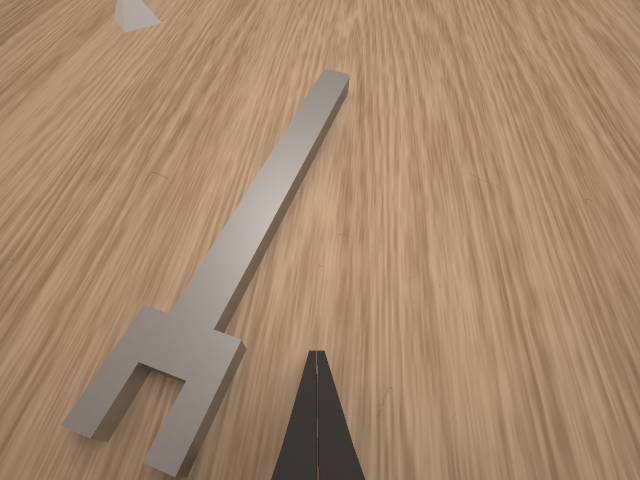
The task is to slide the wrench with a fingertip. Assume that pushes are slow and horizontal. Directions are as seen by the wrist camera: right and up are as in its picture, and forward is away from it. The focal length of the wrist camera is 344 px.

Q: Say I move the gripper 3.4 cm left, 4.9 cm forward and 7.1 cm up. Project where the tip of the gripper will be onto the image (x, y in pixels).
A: [248, 181]

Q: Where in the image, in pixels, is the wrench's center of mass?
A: [260, 214]

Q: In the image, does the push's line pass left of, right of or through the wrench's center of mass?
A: Through it

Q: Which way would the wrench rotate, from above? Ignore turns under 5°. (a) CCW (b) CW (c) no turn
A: c

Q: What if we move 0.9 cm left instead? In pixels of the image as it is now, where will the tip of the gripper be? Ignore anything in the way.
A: [291, 363]

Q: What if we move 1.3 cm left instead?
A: [280, 363]
